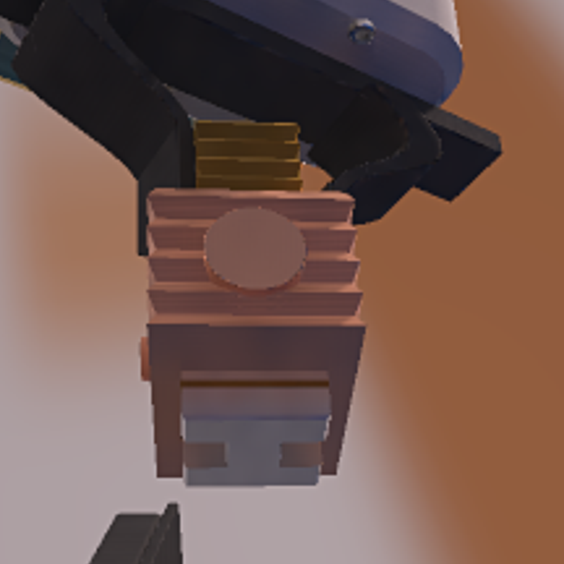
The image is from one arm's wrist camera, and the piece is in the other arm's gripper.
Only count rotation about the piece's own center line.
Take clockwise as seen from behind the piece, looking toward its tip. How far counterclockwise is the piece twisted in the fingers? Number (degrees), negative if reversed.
-27

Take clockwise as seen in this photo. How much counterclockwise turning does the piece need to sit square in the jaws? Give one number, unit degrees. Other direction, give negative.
-27

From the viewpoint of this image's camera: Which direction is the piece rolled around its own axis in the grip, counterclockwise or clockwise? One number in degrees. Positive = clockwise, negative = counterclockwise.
-27

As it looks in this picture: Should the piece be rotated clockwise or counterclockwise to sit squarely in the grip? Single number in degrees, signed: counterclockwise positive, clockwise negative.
-27
